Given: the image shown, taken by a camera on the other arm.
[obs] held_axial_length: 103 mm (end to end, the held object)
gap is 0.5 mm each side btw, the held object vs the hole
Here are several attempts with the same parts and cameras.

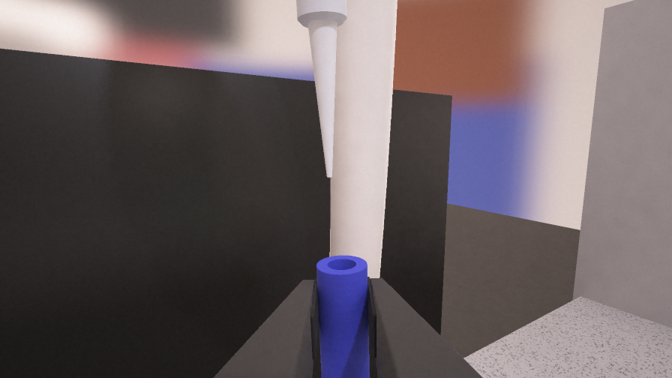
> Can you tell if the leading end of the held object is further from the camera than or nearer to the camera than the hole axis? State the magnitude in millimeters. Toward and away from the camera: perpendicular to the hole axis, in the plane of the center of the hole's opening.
1.4 mm nearer
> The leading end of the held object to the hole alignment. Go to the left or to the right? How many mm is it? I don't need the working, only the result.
2.5 mm right
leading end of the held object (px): (329, 176)
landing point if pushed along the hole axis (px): (332, 266)
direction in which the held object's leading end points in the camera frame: [0.04, 0.98, 0.21]

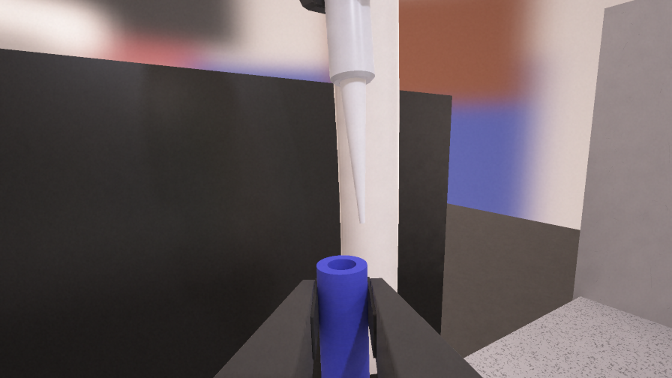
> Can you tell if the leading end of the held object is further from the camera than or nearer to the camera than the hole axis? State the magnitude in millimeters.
2.5 mm nearer
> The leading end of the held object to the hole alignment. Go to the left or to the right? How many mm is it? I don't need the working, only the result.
6.0 mm left
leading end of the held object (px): (362, 223)
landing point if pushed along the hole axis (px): (363, 267)
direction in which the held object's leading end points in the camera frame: [0.07, 1.00, 0.02]

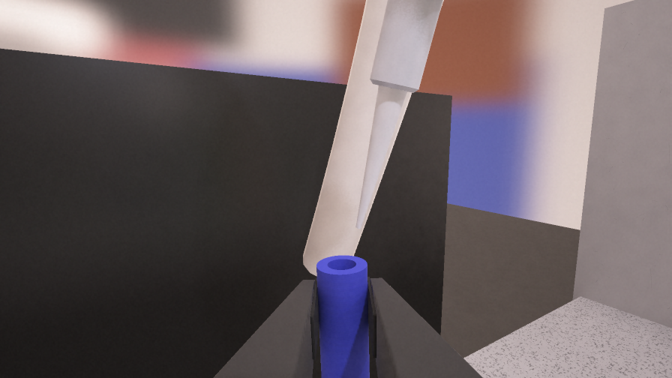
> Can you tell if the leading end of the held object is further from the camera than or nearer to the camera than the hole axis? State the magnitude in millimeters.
0.2 mm further
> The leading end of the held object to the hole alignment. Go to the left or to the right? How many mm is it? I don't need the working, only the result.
4.9 mm left
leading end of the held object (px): (358, 227)
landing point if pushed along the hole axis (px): (359, 263)
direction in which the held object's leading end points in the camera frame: [-0.20, 0.93, 0.31]
